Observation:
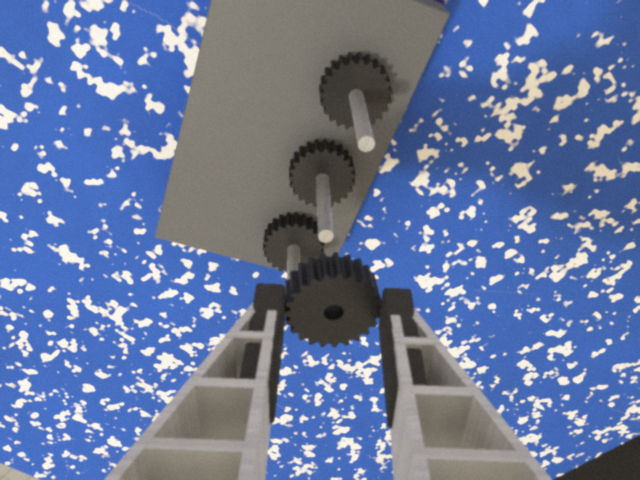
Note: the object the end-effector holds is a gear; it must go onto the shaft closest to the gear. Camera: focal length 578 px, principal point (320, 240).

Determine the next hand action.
Swing the gear's tail end 3° left, pivoting on its leading end. Move the gear 6.1 mm away from the camera. Then push it straight on.
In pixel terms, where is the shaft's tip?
(325, 236)
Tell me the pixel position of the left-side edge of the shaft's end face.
(318, 236)
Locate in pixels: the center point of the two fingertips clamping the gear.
(332, 305)
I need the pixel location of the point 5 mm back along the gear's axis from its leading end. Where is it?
(332, 301)
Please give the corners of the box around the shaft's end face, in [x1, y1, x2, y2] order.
[318, 229, 333, 242]
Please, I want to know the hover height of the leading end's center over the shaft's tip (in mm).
34.7 mm
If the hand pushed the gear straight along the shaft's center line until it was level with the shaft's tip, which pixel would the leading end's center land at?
(325, 220)
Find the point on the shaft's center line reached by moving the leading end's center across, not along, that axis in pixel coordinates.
(330, 306)
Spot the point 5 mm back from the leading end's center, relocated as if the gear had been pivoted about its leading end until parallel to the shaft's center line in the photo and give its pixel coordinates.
(331, 301)
